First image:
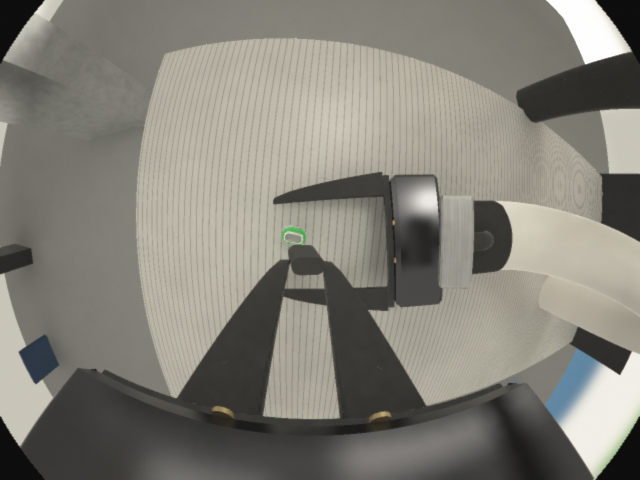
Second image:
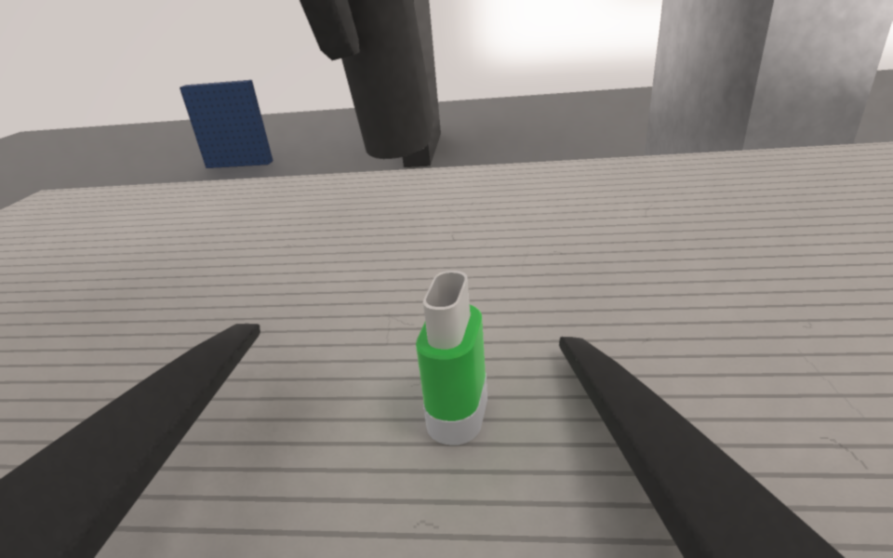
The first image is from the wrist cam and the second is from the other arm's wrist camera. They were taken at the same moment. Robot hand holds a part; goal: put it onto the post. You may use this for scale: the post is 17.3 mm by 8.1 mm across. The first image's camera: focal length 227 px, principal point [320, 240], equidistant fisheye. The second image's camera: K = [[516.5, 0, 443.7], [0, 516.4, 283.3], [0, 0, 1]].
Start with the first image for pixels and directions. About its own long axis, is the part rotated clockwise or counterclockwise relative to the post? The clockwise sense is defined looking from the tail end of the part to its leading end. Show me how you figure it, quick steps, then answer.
Across its leading end, its midline runs from [287, 252] to [315, 252]
Matched to the post, that would run from [288, 249] to [315, 254]
So it's rolled about 10° counterclockwise
Answer: Counterclockwise
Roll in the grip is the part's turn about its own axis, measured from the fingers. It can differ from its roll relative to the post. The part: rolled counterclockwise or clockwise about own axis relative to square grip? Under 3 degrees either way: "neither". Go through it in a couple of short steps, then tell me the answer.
Across its leading end, its midline runs from [287, 252] to [315, 252]
Square in the fingers, that would run from [287, 252] to [315, 252]
So it's rolled about 0°
Answer: neither
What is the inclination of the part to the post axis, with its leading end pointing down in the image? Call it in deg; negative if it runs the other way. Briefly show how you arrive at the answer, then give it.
Leading end at [301, 252]
30 mm back along its center line: [308, 265]
If it were straight, that would be at [301, 262]
The difference has a component of 3.3 px down in the image
At about 1.6 px/mm, that's 3.3 / 1.6 = 2.1 mm
Its tail end leans asin(2.1 / 30) = 4° that way, so its leading end points up in the image
Answer: -4
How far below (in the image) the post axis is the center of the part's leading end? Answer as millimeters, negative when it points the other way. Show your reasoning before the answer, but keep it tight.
Leading end at [301, 252], post at [293, 238]
Gap along the axis ≈ 38.1 mm
Pushed straight on, it lands at [302, 243]
Its miss has a component of 5.3 px down in the image
Scale that way ≈ 1.1 px/mm
Offset = 5.3 / 1.1 = 4.8 mm
Answer: 4.8
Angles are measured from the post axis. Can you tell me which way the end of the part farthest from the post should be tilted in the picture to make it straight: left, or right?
Left
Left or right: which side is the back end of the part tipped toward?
Right
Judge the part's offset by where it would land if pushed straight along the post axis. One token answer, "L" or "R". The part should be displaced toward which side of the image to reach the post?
L
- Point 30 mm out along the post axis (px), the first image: [291, 244]
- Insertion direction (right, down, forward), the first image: [-0.07, -0.15, 0.99]
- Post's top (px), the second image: [445, 288]
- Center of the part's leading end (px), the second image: [401, 134]
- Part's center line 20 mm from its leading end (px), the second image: [375, 14]
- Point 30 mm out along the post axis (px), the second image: [433, 162]
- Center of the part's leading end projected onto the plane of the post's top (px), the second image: [423, 308]
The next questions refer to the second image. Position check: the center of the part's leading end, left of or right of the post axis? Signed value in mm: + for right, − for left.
-5.5
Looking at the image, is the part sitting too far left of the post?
Yes
